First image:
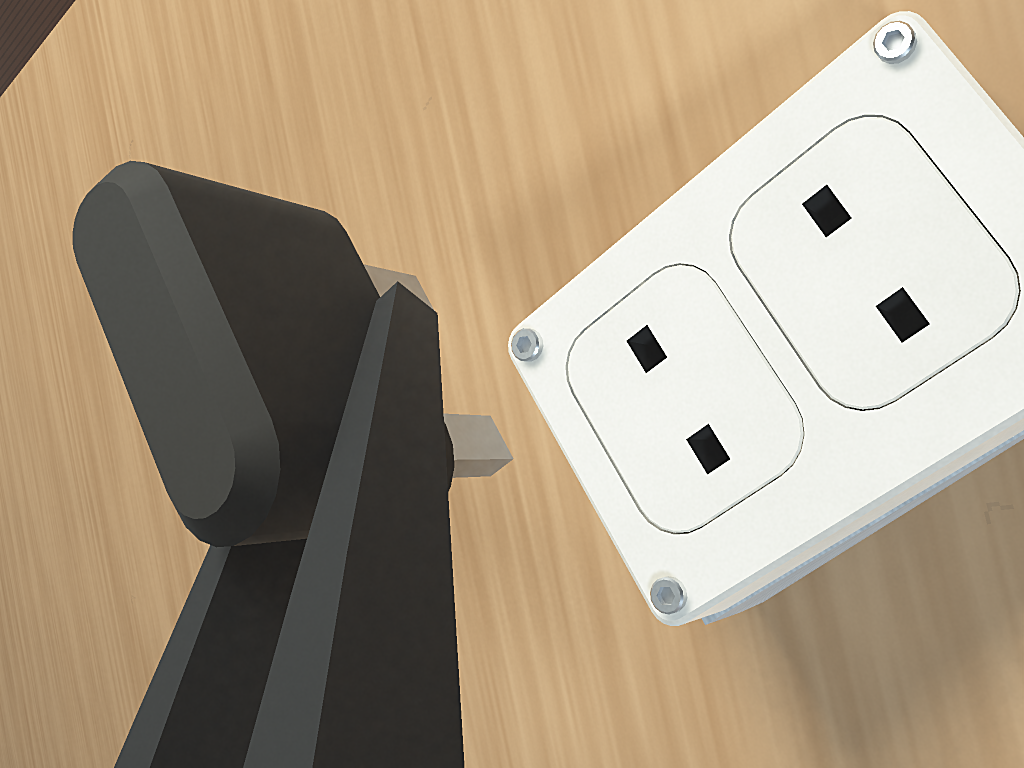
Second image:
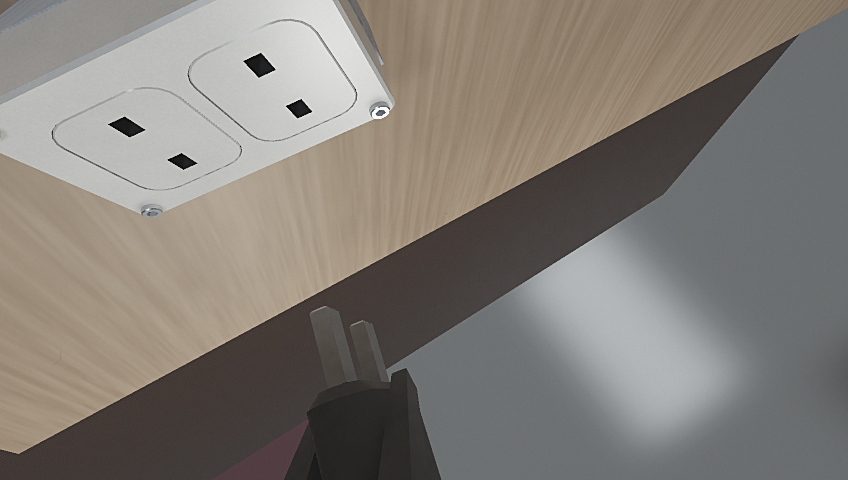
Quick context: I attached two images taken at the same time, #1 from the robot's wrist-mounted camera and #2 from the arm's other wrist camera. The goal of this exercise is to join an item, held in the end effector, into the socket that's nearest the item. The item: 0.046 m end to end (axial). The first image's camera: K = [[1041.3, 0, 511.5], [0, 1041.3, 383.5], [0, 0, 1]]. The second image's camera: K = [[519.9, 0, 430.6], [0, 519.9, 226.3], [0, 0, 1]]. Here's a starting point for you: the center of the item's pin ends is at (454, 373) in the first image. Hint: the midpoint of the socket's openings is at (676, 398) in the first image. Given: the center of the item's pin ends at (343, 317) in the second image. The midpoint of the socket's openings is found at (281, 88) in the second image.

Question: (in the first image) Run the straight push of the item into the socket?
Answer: Yes. It's lined up and straight, so guide it straight in.
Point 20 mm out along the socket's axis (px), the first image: (626, 393)
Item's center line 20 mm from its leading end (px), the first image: (347, 362)
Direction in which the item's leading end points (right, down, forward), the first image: [0.55, 0.05, 0.83]
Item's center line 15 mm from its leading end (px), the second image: (361, 381)
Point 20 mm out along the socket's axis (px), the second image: (297, 147)
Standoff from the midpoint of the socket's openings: 67.8 mm
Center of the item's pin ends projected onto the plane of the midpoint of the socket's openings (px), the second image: (281, 89)
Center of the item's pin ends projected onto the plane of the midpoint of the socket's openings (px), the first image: (676, 395)
